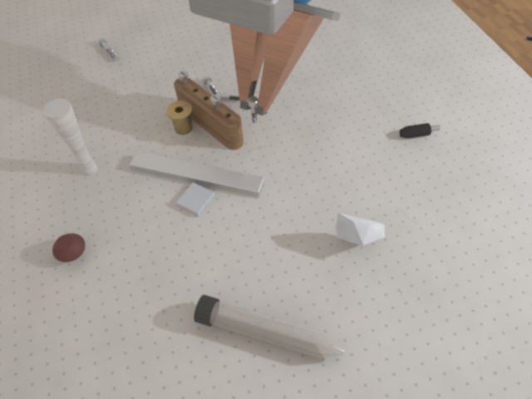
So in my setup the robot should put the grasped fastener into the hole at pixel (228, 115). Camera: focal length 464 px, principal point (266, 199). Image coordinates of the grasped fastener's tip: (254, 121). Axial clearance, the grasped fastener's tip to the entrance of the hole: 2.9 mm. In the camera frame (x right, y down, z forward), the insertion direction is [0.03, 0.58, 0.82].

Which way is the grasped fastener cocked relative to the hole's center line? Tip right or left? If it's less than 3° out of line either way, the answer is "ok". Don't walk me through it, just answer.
ok
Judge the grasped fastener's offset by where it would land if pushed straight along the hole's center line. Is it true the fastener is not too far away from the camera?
Yes
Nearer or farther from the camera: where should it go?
farther
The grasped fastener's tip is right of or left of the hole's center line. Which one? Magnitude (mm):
Right, 23.6 mm
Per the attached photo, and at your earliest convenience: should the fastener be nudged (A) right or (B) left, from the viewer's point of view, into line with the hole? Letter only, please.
B
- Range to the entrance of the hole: 44.3 cm
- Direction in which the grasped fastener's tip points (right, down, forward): [0.03, 0.58, 0.82]
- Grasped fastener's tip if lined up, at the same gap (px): (227, 113)
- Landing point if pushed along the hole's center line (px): (254, 123)
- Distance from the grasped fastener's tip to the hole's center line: 27.5 mm
